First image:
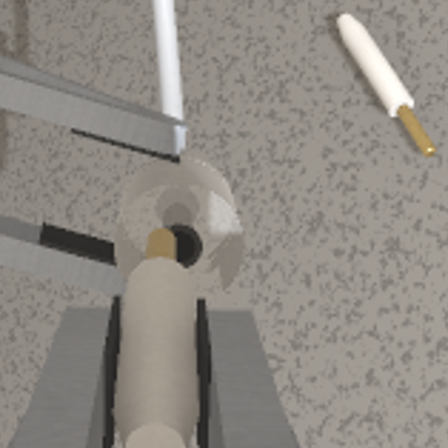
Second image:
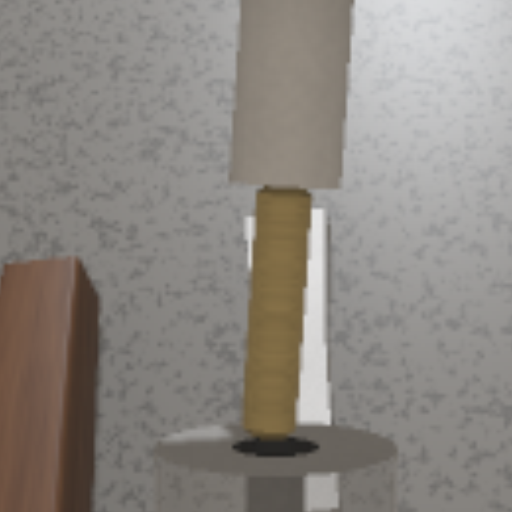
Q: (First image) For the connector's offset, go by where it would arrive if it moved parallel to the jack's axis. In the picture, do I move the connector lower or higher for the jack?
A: Move it lower in the picture.
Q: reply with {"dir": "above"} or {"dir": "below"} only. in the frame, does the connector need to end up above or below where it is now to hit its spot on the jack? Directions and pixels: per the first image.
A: {"dir": "below"}
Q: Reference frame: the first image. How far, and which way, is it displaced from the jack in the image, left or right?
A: 2.5 mm left
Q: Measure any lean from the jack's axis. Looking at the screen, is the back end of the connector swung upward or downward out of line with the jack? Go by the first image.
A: downward
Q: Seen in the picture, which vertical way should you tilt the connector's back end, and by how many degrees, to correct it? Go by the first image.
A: Up, 3.9°
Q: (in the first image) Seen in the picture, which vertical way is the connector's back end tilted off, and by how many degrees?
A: Down, 3.9°
